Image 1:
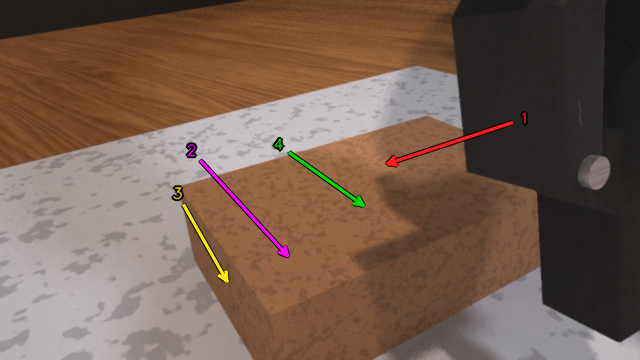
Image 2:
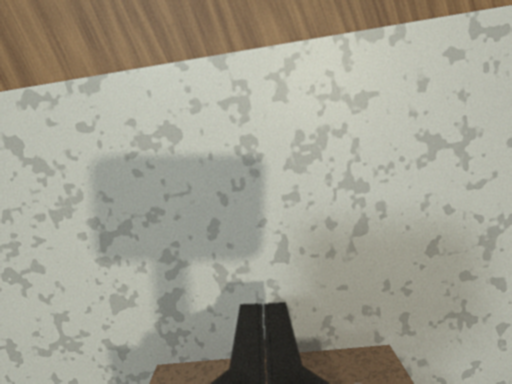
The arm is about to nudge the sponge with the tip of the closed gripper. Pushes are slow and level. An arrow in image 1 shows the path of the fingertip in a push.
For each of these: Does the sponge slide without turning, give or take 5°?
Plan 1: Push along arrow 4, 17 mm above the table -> Yes
